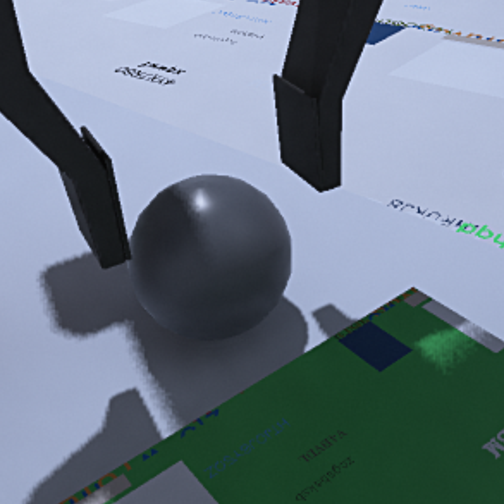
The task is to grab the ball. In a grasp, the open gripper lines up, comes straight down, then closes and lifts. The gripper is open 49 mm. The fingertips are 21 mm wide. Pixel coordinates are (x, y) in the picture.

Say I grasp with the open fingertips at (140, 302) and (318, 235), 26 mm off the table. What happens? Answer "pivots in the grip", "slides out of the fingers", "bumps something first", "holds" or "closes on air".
holds
